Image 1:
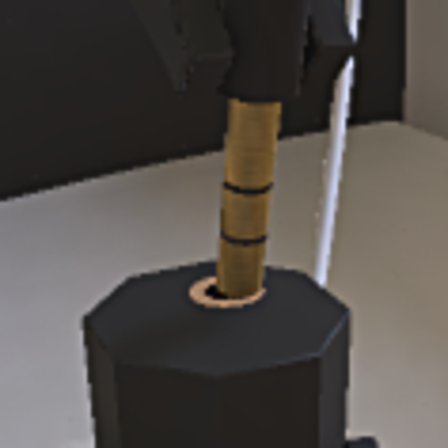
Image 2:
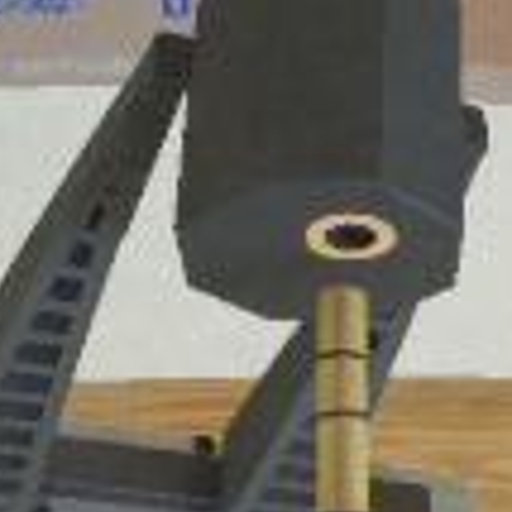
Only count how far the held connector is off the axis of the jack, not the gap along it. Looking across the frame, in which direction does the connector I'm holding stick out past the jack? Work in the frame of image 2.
To the left.

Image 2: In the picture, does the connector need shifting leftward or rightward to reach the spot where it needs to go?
It needs shifting rightward.

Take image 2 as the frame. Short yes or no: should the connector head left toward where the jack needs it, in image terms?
No

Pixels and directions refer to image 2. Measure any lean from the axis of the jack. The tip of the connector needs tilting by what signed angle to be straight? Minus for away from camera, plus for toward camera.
-8.7°

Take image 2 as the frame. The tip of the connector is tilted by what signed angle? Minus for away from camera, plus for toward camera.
+8.7°

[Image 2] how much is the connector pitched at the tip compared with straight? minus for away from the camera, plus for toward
+8.7°

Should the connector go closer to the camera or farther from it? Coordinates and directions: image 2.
Closer
